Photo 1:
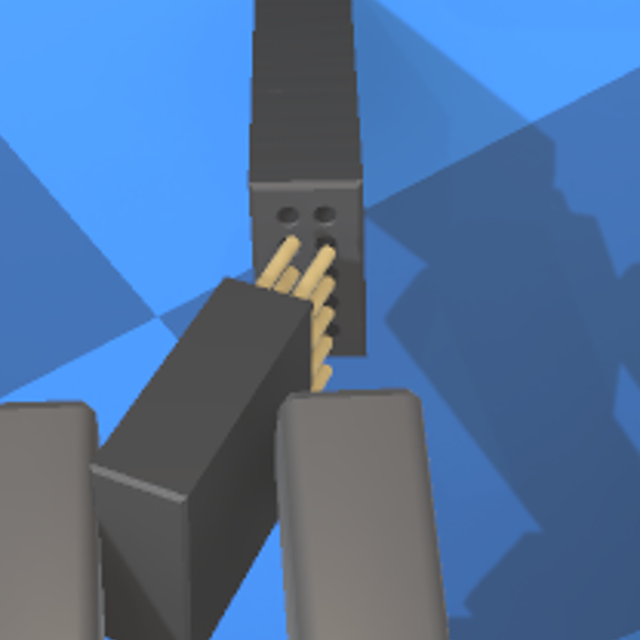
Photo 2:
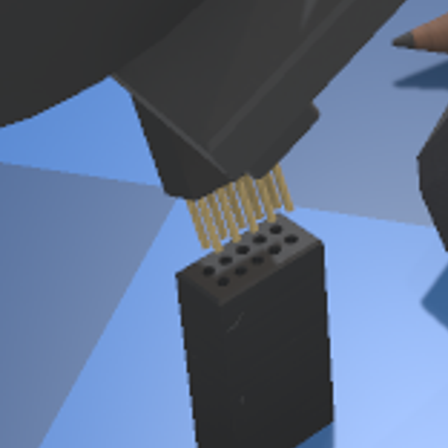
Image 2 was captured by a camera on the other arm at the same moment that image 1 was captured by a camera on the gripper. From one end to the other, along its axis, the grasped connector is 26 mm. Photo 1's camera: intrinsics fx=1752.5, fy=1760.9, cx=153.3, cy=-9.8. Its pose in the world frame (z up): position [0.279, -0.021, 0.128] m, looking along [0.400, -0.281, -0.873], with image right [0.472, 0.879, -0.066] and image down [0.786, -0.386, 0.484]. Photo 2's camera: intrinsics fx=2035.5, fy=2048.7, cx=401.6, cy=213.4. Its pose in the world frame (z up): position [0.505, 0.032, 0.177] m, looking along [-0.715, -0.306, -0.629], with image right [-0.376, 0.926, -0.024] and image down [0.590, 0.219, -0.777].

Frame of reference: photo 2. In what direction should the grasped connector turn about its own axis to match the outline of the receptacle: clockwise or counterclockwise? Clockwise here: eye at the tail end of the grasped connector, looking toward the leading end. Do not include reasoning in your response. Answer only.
Counterclockwise

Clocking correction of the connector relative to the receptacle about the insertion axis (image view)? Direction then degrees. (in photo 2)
CCW 3 deg

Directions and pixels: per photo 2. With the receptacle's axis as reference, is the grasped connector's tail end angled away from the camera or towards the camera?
Away

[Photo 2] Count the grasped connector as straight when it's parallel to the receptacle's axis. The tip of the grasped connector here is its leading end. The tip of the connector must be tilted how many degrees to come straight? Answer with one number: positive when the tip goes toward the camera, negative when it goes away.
-19°

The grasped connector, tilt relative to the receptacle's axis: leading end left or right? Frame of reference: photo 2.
Right

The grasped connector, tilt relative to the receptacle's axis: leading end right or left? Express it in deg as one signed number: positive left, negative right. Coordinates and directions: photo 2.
-13

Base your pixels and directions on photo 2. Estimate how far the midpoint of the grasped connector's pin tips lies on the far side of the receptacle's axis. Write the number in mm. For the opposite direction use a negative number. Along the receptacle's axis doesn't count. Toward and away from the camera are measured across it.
0.1

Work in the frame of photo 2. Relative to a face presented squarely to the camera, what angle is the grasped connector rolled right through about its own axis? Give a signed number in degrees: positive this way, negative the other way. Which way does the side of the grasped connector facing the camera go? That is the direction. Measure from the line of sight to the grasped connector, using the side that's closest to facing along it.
28

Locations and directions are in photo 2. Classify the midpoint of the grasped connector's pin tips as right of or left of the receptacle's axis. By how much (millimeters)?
0.1 mm right

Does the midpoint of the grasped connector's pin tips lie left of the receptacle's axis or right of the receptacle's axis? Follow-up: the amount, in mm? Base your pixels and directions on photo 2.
0.1 mm right
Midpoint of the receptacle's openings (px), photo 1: x=309, y=275
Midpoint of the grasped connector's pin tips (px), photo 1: x=309, y=307
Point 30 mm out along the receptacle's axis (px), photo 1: x=315, y=615
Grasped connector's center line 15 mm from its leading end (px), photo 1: x=218, y=449
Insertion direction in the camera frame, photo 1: [0.07, -0.48, 0.87]
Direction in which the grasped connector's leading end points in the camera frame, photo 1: [0.45, -0.45, 0.78]
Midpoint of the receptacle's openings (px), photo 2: x=249, y=254
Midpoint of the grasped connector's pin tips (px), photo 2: x=248, y=229
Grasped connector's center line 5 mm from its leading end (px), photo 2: x=234, y=188
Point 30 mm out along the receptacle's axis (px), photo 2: x=229, y=33
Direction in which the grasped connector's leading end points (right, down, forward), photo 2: [0.28, 0.89, 0.35]
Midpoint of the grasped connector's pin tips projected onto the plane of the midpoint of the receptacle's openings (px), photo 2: x=250, y=254
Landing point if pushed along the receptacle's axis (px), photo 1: x=309, y=273
